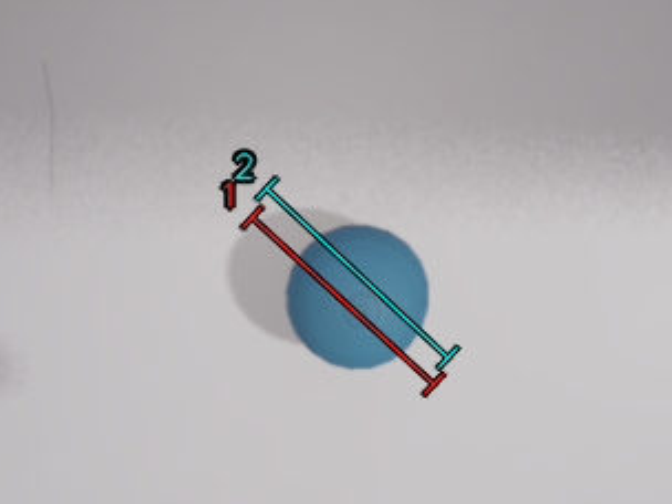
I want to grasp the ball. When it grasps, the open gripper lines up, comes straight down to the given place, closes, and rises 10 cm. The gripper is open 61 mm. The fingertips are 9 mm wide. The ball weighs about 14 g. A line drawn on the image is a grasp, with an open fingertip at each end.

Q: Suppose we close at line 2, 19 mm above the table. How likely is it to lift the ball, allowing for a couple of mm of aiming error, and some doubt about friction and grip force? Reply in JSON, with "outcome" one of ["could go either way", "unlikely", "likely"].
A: {"outcome": "likely"}
